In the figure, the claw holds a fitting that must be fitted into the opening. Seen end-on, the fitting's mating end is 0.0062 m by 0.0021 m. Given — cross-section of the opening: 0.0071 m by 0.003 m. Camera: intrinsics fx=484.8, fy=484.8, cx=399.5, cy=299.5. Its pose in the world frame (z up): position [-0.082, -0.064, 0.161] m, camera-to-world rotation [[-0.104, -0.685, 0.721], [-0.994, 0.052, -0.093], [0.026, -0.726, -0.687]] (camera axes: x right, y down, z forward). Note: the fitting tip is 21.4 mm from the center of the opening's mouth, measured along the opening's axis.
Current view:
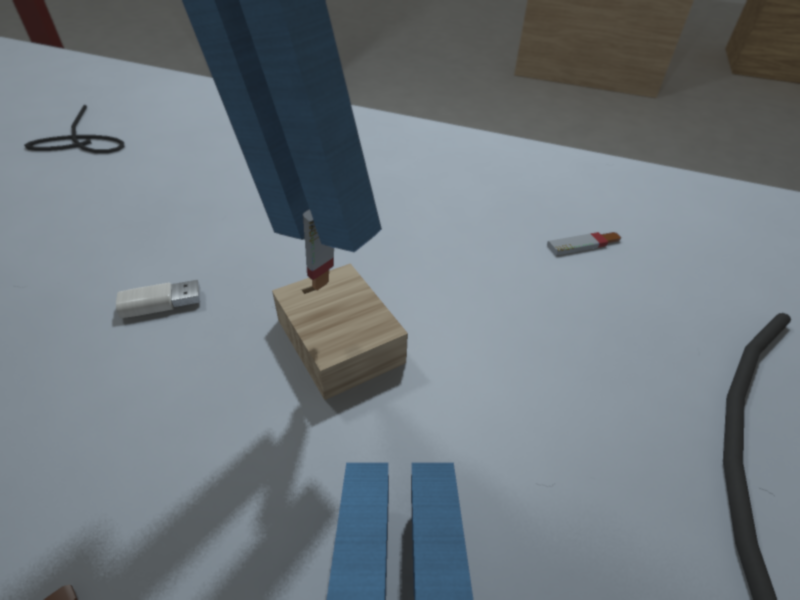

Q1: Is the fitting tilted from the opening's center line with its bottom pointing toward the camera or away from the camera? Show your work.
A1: If it were straight, the fitting would be seen about 49° from end-on
It's seen about 32° from end-on
Its upper end leans 49 - 32 = 17° toward the camera, so its bottom points away from the camera
=> away

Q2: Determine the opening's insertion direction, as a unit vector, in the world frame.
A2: [0.00, 0.00, -1.00]

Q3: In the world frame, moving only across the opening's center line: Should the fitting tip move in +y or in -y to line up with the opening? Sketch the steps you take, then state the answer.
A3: Move right ≈ -4.2 mm, along [0.10, -0.99, 0.00]
Move away from the camera ≈ 23.2 mm, along [0.99, 0.10, 0.00]
y: -4.2 × -0.99 + 23.2 × 0.1 = 6.5 mm
=> +y

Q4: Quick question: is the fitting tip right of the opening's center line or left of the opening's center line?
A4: right

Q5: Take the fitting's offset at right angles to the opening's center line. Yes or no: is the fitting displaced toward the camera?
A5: Yes

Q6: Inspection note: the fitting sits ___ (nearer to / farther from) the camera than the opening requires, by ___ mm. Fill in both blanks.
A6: Nearer to, 23.2 mm

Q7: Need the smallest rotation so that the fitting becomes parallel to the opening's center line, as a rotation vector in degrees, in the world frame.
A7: [-4, 17, 0]

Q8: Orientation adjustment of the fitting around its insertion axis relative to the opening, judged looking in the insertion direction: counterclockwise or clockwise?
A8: clockwise

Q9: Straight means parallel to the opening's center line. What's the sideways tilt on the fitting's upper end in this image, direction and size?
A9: Right, 3°

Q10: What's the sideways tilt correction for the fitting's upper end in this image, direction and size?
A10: Left, 3°

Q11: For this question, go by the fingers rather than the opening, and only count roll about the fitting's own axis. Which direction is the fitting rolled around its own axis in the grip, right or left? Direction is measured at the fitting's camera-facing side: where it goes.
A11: left

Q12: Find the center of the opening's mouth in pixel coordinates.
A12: (310, 289)

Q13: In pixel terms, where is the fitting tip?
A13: (320, 286)

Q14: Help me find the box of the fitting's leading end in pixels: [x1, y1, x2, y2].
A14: [314, 281, 326, 290]

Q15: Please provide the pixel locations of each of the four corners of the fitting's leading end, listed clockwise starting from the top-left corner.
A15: (314, 288), (324, 281), (326, 284), (317, 290)

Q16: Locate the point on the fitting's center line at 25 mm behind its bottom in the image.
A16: (320, 246)

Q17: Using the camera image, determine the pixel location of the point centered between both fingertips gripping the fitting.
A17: (327, 235)

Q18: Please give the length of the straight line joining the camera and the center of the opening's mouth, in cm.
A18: 21.5 cm

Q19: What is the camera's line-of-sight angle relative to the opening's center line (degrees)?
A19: 48°

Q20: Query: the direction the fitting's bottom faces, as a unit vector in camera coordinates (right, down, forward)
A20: [-0.13, 0.50, 0.85]

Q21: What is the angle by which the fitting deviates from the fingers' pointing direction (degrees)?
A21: 29°

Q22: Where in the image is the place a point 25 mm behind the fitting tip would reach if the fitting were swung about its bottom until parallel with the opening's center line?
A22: (314, 230)

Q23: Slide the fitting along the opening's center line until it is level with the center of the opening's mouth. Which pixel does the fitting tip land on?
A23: (325, 325)
